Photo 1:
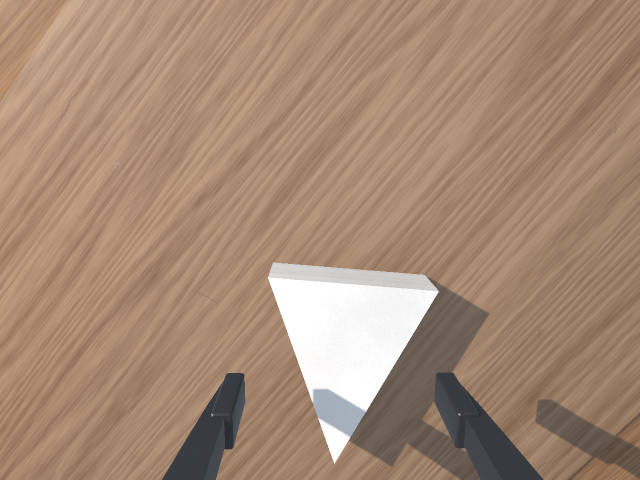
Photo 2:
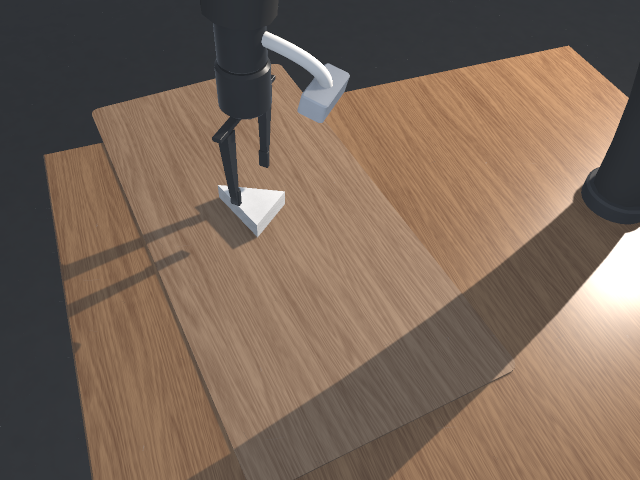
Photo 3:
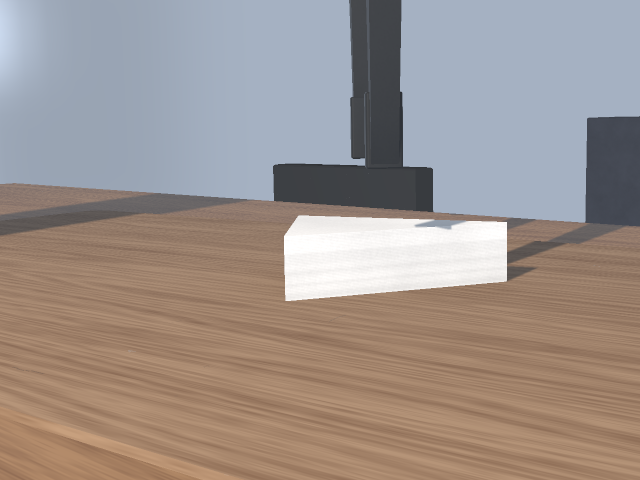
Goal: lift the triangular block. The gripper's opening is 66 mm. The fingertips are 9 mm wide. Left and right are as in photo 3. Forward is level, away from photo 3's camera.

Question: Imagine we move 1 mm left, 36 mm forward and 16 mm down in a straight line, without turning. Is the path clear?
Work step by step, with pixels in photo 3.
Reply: Path of the gripper's tip: [374, 162] to [367, 198]
Height above the table: 45 mm to 29 mm
Nothing is in the way.
Answer: Yes
